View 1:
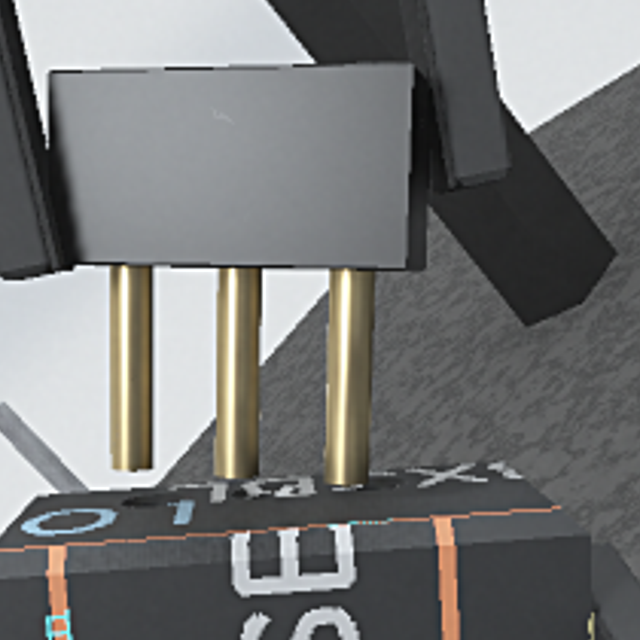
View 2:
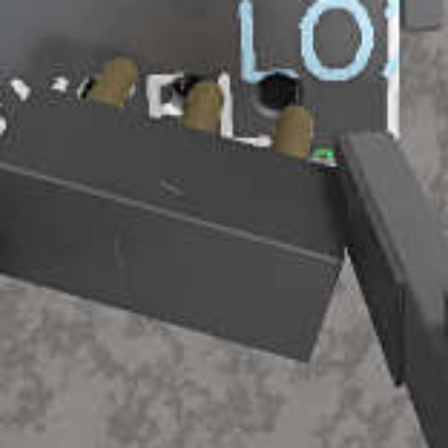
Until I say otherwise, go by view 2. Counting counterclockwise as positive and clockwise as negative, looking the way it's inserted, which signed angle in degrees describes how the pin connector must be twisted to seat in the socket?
16°
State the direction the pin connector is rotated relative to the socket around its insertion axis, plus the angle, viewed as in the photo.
clockwise, 16°
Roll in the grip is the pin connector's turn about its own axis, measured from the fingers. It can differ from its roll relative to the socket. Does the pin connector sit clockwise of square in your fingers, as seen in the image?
Yes
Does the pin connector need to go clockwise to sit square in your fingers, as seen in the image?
No
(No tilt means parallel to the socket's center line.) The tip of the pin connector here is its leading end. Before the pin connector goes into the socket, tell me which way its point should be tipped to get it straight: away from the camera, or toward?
Away
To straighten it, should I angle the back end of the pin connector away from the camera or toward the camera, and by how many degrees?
Toward the camera, 2 degrees
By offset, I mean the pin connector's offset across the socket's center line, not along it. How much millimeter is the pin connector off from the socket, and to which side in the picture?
2.5 mm to the right
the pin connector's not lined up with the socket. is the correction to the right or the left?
to the left
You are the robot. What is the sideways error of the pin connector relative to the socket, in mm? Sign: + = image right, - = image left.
+2.5 mm
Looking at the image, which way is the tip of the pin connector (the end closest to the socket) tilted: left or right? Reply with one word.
right
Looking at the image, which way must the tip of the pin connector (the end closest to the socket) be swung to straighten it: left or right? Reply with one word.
left
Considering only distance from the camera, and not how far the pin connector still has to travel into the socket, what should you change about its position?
Move it farther from the camera
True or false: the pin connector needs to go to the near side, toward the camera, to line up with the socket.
False
